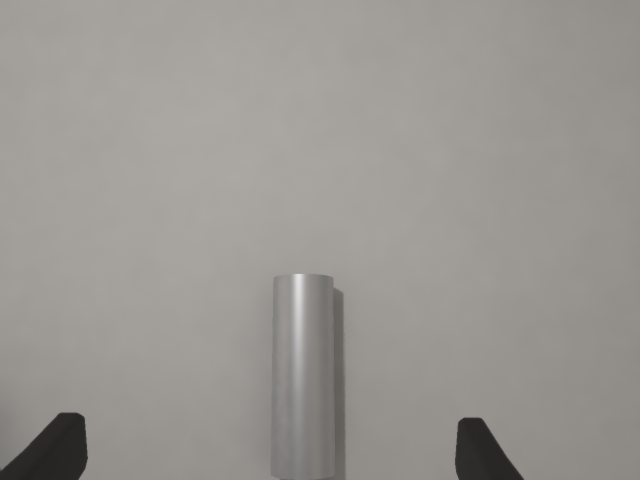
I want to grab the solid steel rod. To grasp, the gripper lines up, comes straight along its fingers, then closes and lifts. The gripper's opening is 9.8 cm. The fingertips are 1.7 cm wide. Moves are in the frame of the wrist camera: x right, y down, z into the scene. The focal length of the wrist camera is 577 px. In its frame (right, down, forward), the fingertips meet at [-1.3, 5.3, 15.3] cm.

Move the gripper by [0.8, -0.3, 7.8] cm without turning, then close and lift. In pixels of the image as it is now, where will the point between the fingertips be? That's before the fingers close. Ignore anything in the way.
[307, 365]

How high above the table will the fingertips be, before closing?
2.6 cm

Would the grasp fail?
Yes

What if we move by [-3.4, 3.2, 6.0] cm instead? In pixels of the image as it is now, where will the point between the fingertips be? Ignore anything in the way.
[193, 469]

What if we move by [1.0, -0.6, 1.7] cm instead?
[309, 401]

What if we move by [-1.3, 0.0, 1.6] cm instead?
[233, 421]

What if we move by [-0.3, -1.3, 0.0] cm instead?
[259, 391]

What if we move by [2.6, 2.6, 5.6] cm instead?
[355, 459]

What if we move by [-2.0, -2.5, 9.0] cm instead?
[242, 307]
